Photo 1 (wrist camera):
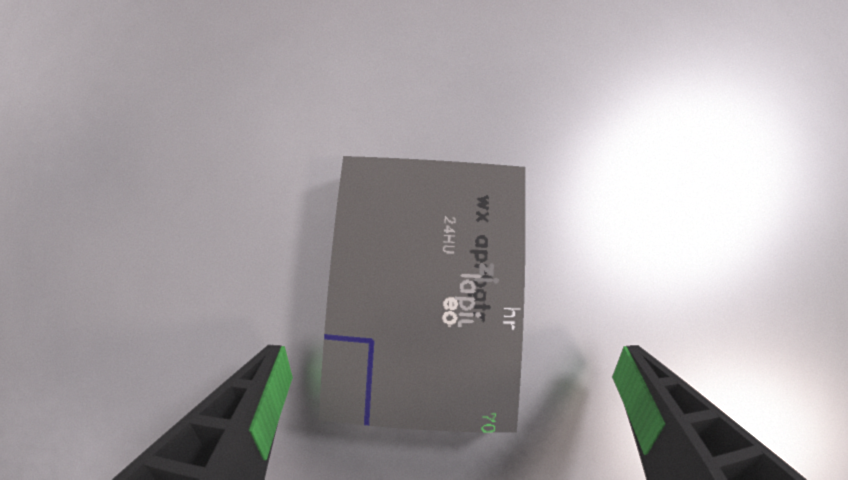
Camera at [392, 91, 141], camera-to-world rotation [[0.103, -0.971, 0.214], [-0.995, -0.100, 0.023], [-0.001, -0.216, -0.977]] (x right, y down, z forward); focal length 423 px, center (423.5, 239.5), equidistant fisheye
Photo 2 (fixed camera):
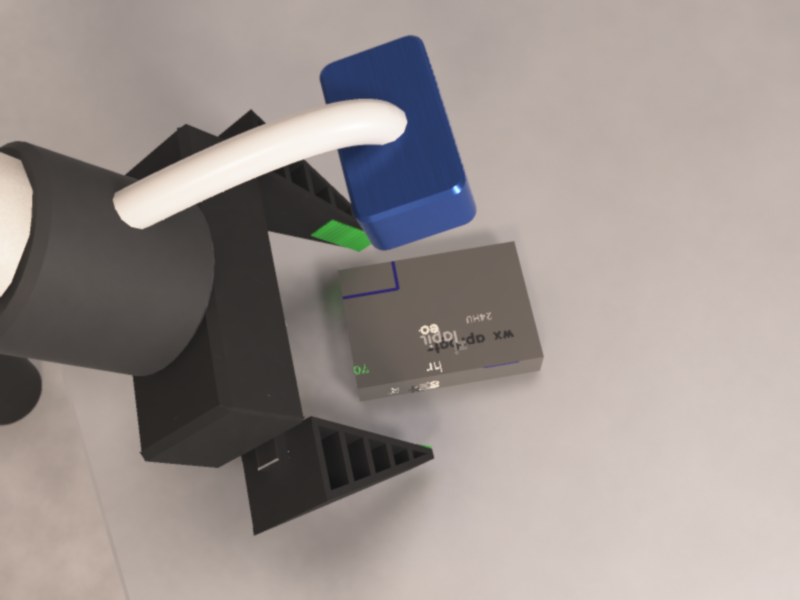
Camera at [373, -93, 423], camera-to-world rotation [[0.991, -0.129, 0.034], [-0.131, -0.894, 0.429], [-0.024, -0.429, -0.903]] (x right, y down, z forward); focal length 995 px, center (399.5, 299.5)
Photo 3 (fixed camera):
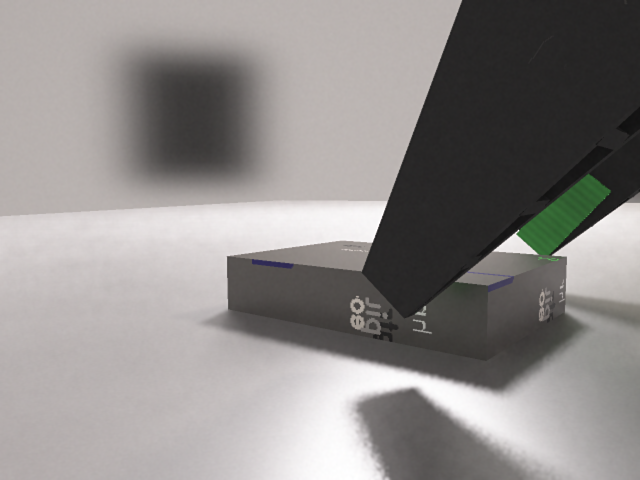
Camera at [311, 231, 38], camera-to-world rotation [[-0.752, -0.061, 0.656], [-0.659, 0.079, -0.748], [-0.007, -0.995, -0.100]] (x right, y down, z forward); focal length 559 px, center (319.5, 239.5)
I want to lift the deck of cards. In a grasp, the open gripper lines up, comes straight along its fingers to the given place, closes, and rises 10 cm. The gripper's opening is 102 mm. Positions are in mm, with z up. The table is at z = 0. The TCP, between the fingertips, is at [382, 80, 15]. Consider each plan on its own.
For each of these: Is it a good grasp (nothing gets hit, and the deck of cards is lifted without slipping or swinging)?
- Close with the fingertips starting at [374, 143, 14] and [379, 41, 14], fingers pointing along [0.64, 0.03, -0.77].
Yes
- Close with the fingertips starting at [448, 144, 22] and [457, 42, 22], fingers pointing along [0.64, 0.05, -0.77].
No
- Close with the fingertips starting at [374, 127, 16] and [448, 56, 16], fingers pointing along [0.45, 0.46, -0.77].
No
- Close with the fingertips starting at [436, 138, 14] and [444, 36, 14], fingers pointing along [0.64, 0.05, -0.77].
Yes
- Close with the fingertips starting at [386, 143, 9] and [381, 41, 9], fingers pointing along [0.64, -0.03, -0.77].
Yes
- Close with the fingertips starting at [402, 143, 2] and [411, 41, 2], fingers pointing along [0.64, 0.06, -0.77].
No
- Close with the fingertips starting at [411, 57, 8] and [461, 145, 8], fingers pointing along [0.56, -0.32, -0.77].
No
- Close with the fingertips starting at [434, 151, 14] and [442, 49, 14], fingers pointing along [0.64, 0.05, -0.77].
Yes
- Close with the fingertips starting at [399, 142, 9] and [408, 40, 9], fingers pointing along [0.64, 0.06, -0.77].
Yes
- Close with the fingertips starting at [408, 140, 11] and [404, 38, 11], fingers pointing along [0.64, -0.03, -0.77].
Yes
